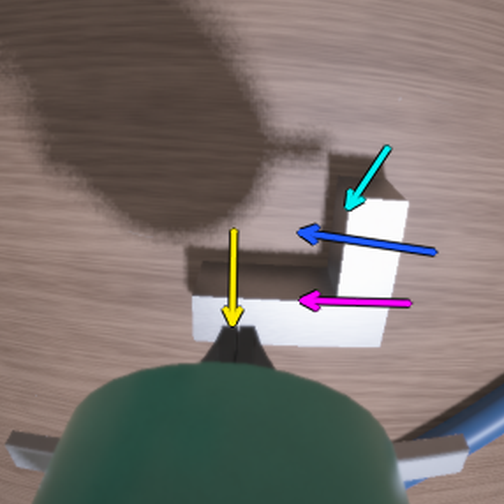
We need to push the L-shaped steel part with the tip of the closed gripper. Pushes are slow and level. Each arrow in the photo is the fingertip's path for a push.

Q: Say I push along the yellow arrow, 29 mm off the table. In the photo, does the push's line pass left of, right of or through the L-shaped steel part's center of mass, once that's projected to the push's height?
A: Left of it

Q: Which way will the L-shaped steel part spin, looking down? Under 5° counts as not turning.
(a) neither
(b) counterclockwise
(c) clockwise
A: b
